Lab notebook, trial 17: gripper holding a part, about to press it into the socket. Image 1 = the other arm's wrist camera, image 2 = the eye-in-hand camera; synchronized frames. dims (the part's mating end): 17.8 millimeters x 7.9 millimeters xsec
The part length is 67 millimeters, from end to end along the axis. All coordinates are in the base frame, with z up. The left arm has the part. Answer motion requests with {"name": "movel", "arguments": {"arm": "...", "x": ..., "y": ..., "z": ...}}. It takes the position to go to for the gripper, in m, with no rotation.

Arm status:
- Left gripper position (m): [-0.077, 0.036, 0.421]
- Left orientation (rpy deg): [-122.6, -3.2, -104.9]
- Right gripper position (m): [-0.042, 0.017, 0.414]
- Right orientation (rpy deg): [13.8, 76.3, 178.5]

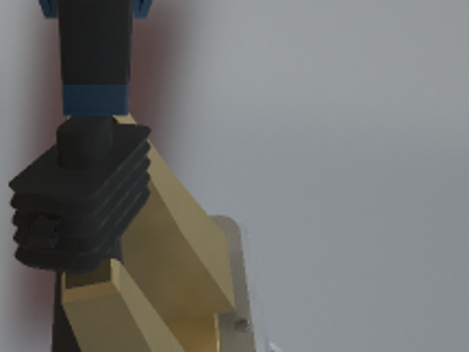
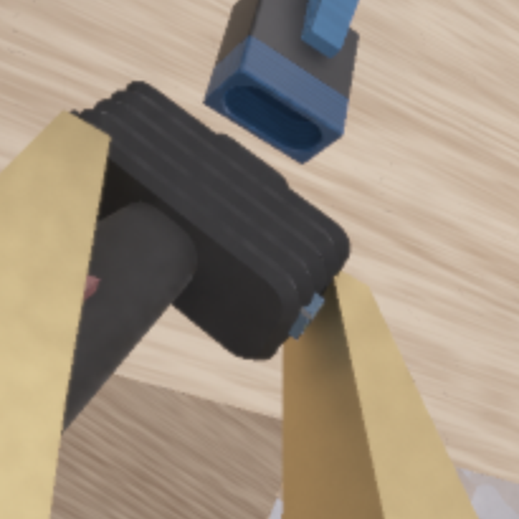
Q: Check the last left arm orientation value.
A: [-122.6, -3.2, -104.9]
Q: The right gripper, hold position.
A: {"name": "movel", "arguments": {"arm": "right", "x": -0.042, "y": 0.017, "z": 0.414}}
